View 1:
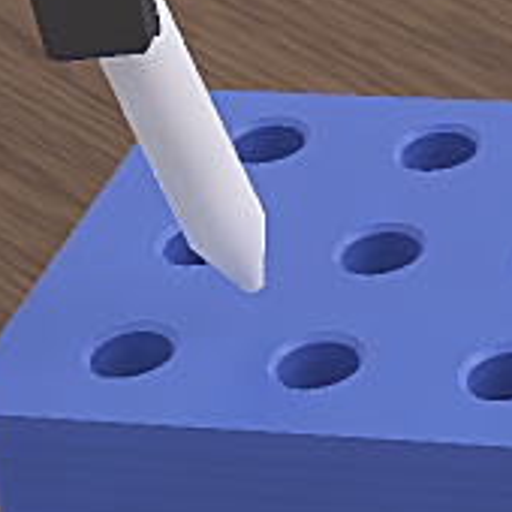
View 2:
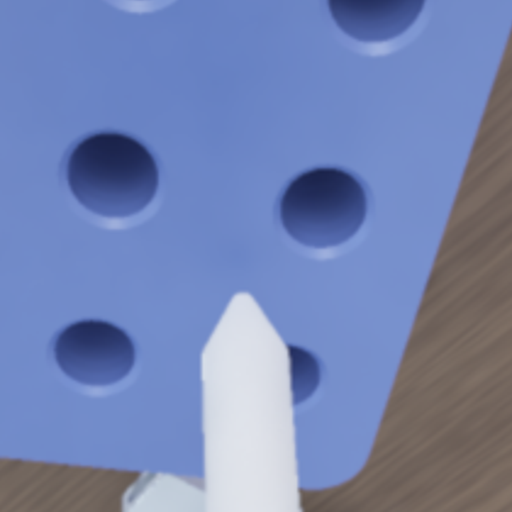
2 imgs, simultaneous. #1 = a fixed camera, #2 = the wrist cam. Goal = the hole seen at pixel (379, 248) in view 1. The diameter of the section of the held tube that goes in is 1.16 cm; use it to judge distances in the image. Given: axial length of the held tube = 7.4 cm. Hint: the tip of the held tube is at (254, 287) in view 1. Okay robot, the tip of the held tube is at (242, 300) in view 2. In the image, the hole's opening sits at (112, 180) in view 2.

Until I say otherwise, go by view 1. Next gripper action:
Swing the held tube's rear end 12.2° right and 4.0° to the near side, pivoting on its leading end. Move the held tube 19.1 mm right and 12.3 mm to the far side. Then slide it straight in.

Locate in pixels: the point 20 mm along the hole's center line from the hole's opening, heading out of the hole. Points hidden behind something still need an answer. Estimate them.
(359, 135)

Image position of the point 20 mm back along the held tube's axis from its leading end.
(200, 175)

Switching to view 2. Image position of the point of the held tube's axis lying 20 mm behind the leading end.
(248, 414)

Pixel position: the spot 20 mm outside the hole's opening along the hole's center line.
(107, 263)

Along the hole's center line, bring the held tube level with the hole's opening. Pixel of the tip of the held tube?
(240, 279)

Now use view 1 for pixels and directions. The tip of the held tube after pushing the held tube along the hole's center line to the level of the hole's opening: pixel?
(261, 317)
